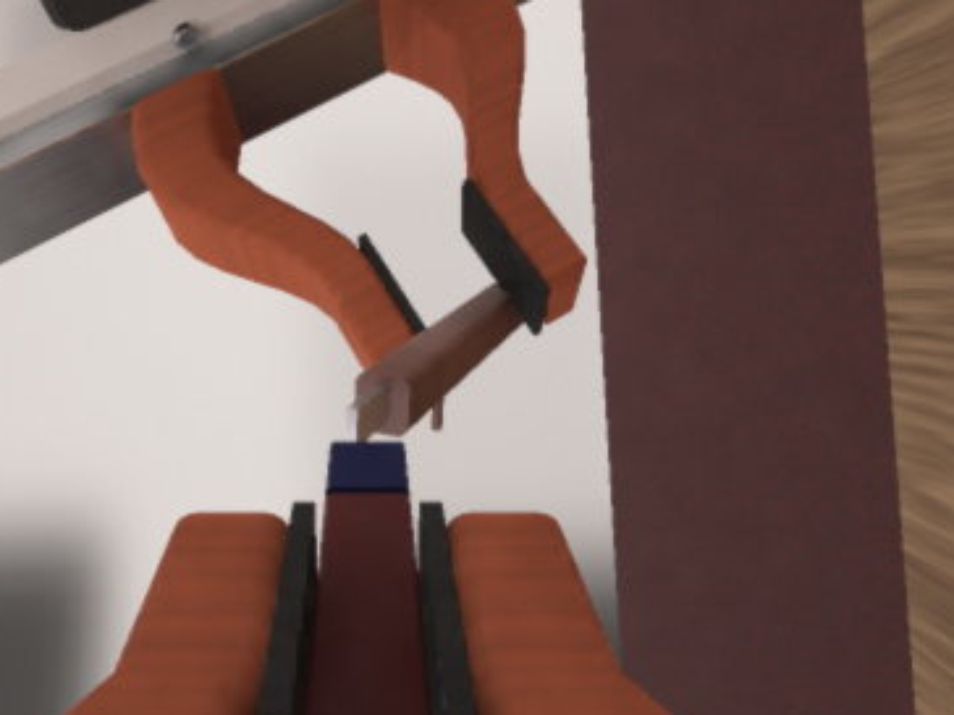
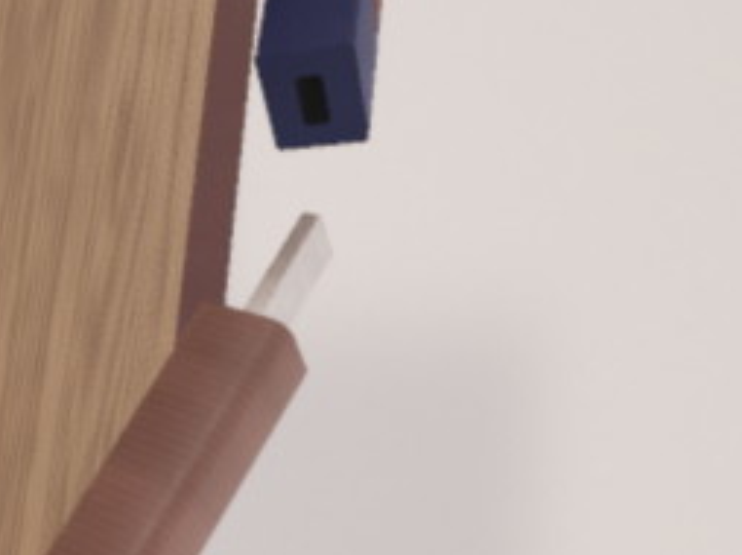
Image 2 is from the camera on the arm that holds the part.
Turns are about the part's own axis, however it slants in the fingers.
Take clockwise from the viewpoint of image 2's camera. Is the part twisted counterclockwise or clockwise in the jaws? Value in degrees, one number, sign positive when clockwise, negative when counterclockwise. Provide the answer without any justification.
-34
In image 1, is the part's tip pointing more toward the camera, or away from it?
toward
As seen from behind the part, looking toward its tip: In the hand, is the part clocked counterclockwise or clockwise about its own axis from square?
counterclockwise
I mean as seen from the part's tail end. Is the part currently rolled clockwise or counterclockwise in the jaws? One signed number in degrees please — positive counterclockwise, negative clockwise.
+34
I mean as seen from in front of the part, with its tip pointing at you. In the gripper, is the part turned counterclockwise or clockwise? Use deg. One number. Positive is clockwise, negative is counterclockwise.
+34
